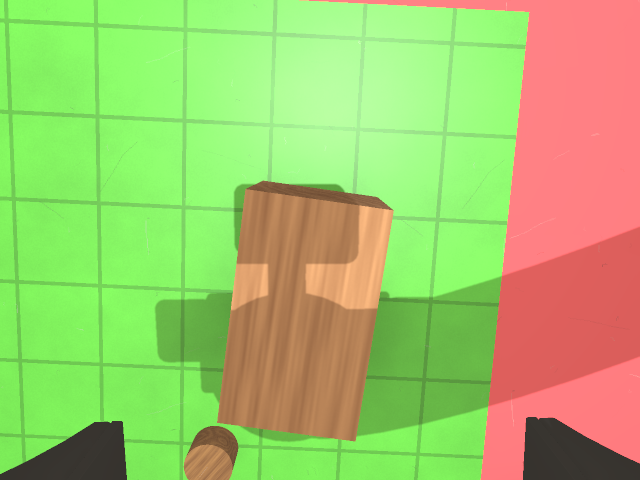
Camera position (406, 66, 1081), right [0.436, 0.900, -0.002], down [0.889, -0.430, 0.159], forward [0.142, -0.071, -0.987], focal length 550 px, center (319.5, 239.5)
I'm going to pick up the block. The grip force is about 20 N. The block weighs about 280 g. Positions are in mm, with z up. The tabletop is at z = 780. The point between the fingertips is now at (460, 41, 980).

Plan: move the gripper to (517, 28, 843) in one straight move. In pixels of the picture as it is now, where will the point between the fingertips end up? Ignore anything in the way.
(351, 407)

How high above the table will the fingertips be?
63 mm

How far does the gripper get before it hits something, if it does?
About 141 mm
